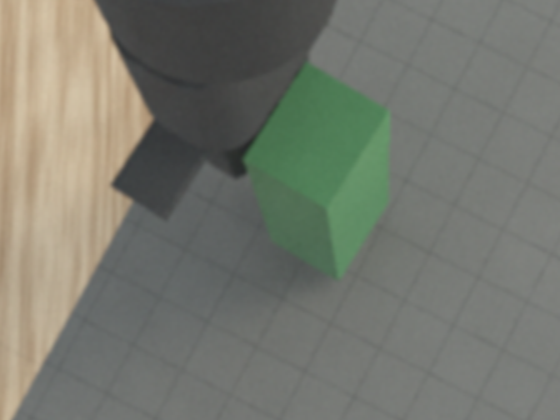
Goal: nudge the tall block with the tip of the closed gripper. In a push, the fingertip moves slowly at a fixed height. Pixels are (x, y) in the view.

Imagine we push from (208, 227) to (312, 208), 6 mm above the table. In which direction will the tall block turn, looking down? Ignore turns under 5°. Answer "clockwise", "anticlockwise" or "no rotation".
no rotation
